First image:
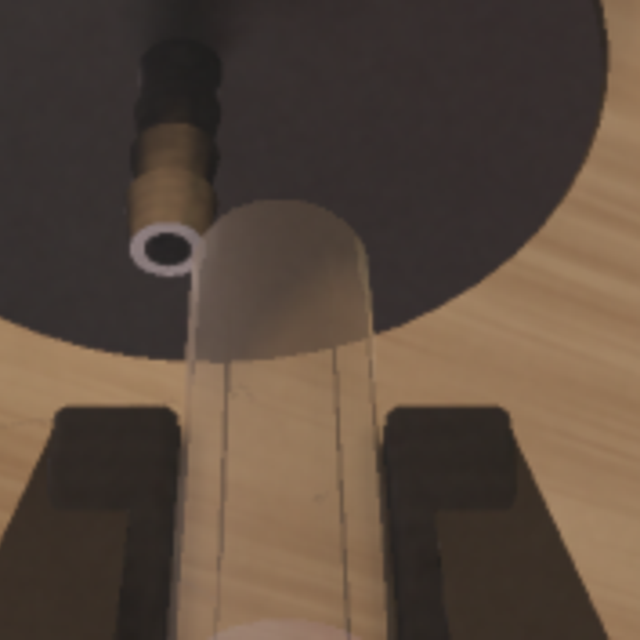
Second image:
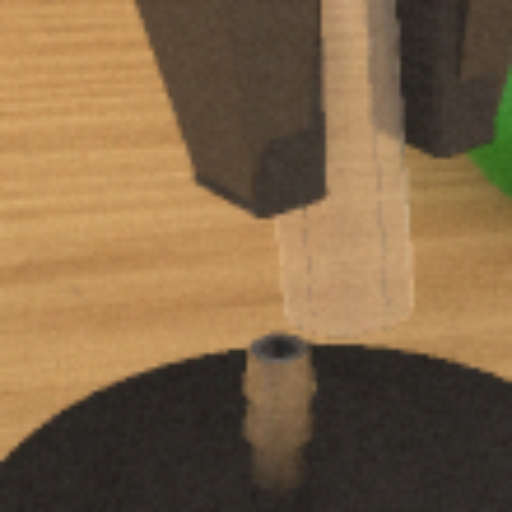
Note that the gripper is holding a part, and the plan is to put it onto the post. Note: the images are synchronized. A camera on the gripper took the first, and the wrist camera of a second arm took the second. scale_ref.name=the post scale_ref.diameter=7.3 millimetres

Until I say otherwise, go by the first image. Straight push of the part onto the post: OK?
No. Tilt the part's rear end 8° to the far side, pivoting on its leading end. Move the part 8 mm left. Then slide it straight on.

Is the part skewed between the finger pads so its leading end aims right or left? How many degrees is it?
0°
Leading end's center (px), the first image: (280, 268)
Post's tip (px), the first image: (167, 249)
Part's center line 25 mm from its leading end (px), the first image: (282, 559)
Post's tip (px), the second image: (279, 348)
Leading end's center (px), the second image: (349, 310)
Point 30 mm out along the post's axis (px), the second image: (279, 66)
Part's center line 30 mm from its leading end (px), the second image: (327, 22)
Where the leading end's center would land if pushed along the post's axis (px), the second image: (349, 323)
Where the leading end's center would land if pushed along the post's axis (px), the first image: (279, 252)
